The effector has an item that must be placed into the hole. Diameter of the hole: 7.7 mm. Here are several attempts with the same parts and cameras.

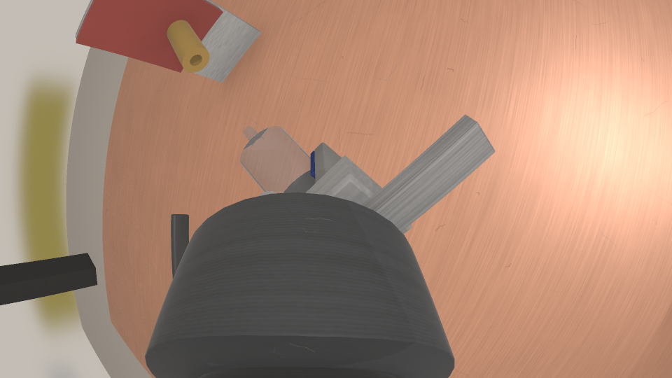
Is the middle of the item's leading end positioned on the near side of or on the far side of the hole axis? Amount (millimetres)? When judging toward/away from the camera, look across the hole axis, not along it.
1.7 mm to the near side
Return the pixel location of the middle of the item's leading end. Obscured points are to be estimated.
[247, 129]
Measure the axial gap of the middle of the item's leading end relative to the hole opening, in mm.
66.9

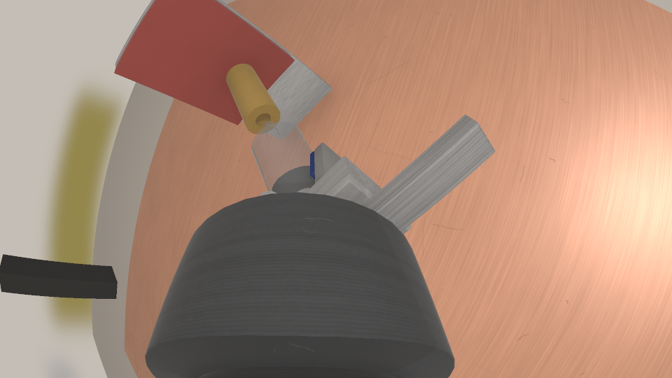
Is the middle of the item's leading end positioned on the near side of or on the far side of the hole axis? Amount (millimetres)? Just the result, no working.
1.9 mm to the far side
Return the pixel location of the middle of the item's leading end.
[268, 124]
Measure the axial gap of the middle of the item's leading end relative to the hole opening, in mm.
2.6

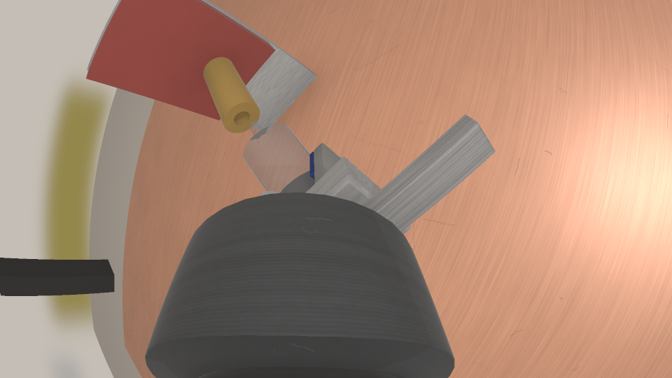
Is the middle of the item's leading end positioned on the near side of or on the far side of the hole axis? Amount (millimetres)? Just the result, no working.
3.2 mm to the far side
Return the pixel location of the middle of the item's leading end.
[253, 124]
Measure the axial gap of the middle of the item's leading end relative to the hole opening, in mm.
4.1

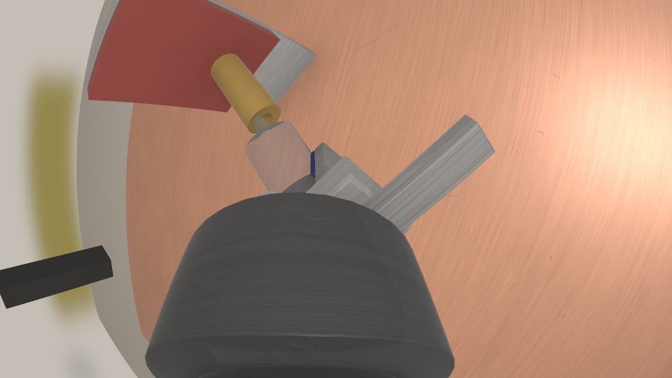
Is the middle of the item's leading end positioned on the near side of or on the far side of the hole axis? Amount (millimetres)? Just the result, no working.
5.0 mm to the near side
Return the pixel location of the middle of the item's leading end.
[256, 118]
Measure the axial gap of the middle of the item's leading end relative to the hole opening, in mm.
0.4

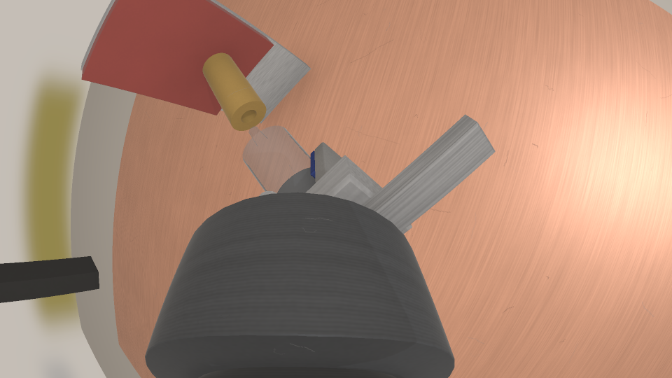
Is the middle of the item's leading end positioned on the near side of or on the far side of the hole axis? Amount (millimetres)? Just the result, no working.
5.8 mm to the far side
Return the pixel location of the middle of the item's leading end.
[253, 130]
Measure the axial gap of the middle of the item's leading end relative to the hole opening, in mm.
3.5

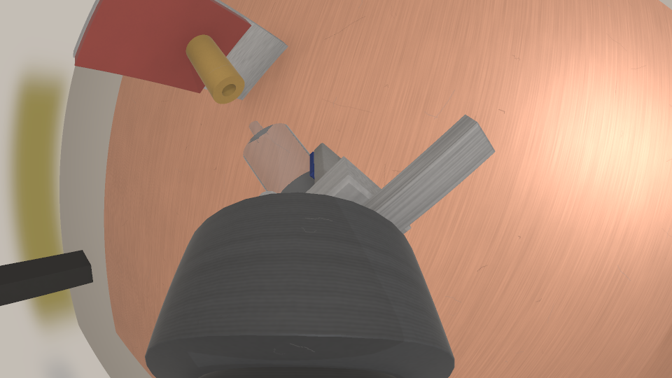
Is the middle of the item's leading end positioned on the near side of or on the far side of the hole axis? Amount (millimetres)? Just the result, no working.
0.0 mm
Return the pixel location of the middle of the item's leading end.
[253, 124]
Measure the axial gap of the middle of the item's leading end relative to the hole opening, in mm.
25.5

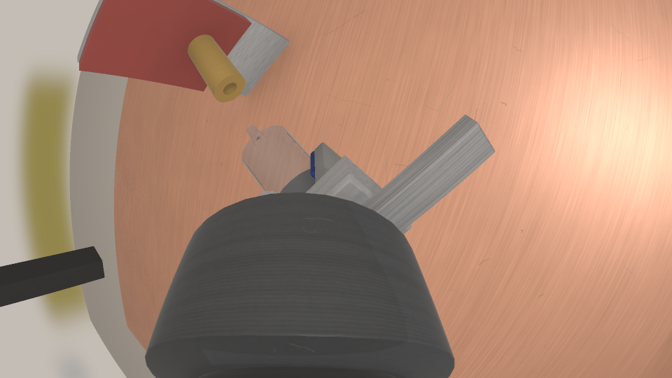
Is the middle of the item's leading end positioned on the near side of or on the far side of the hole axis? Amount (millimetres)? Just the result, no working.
0.4 mm to the near side
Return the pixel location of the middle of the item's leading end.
[250, 129]
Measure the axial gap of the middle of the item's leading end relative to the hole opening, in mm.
27.8

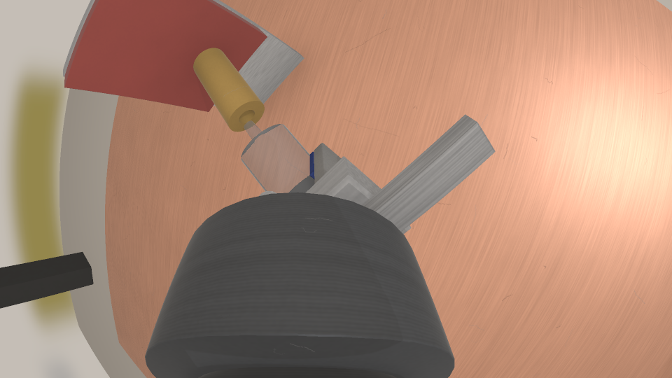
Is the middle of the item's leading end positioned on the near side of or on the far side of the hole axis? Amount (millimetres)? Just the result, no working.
2.9 mm to the far side
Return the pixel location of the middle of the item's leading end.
[248, 124]
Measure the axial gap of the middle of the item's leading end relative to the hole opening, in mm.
1.7
